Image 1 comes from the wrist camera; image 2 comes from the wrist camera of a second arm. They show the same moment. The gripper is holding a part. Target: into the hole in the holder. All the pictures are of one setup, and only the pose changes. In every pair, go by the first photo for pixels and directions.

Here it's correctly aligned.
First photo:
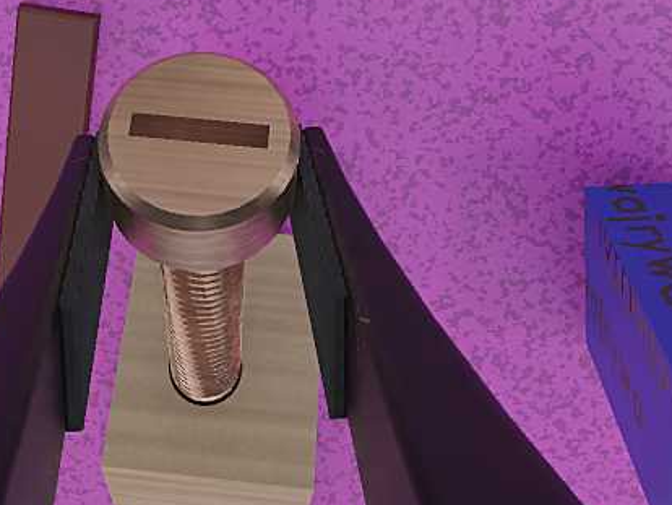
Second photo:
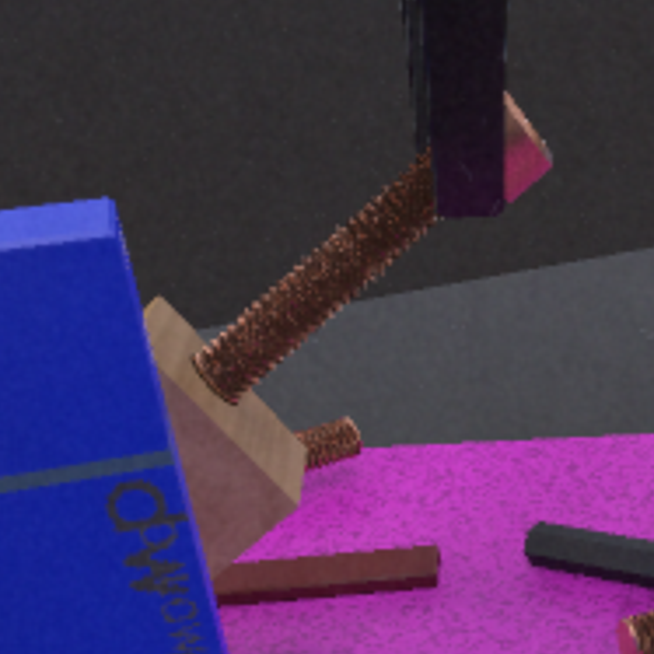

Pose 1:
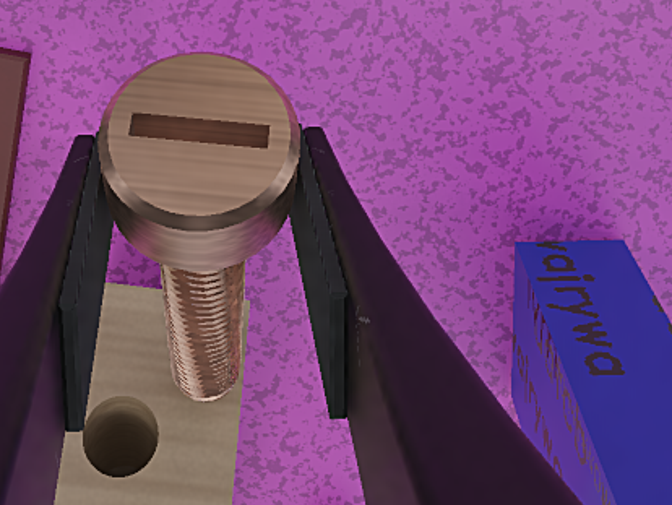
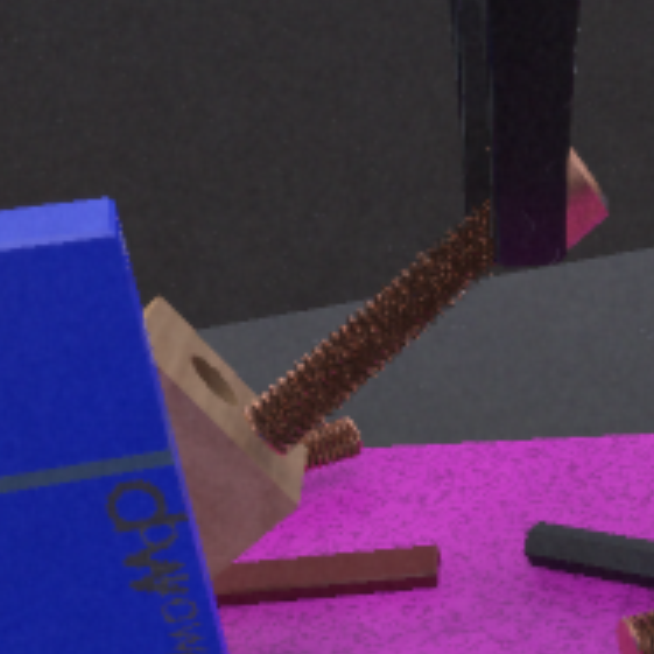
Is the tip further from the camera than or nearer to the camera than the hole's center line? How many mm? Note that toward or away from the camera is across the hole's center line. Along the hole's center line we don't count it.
8.8 mm further

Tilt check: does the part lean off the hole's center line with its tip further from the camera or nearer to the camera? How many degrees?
0°

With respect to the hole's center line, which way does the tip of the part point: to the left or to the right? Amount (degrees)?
3° right
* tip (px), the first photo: [205, 366]
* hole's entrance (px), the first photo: [120, 435]
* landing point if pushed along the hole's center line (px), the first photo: [204, 372]
